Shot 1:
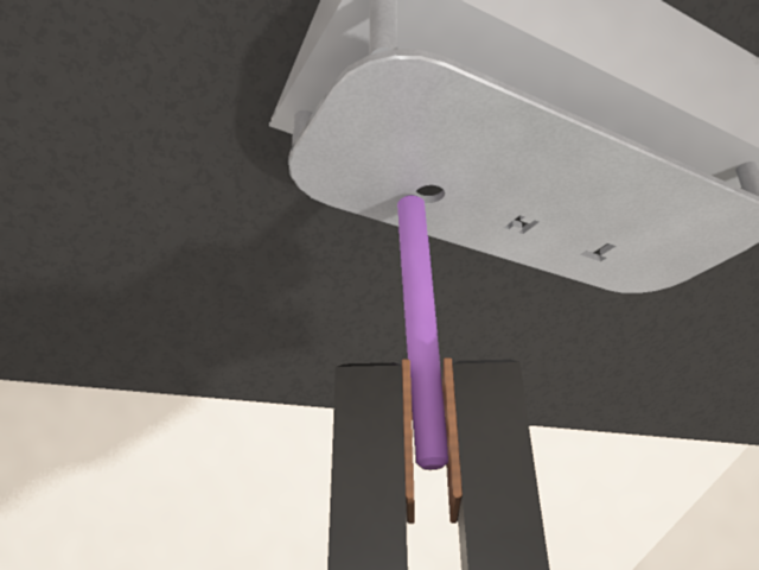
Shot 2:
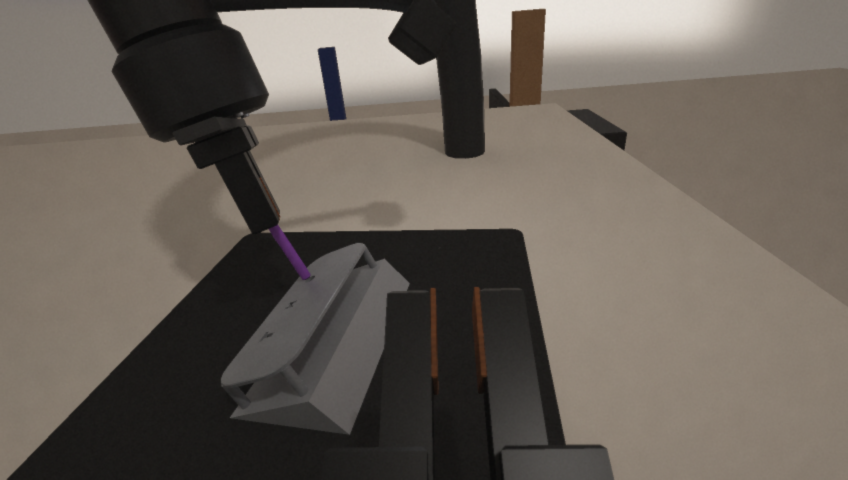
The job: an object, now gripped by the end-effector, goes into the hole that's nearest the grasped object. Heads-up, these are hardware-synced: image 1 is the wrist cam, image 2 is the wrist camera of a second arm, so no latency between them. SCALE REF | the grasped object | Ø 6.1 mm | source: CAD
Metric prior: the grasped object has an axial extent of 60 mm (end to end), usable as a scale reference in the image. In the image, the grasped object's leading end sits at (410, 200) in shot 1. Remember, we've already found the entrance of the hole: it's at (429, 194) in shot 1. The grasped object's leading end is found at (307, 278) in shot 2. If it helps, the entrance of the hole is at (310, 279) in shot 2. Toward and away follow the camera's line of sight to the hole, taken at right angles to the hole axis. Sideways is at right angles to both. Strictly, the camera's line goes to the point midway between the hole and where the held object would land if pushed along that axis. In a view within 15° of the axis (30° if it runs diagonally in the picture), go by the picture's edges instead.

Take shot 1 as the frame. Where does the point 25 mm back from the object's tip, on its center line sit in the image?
(418, 298)
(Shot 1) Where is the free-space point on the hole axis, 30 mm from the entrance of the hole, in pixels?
(436, 315)
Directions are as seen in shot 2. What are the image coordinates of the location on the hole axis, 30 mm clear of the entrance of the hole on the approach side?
(282, 239)
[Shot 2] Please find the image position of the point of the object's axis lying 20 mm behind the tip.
(290, 252)
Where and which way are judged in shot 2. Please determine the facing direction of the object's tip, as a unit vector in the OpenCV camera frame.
[0.41, 0.82, 0.39]
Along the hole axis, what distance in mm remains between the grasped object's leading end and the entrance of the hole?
0.2 mm
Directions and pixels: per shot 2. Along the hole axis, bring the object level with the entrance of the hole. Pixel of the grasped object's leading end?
(307, 278)
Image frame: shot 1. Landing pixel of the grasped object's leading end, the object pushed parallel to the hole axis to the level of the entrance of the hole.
(410, 199)
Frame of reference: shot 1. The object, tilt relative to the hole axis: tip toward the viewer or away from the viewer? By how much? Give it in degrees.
1.3 deg away
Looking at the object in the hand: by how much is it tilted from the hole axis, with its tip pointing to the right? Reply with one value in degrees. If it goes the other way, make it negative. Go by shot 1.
-2.0
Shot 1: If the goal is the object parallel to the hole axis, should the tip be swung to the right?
yes
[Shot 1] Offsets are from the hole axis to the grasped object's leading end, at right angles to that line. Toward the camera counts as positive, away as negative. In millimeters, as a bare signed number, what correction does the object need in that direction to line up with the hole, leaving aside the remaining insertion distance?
1.7
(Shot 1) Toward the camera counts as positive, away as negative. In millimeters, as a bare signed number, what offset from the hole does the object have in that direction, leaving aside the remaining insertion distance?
-1.7
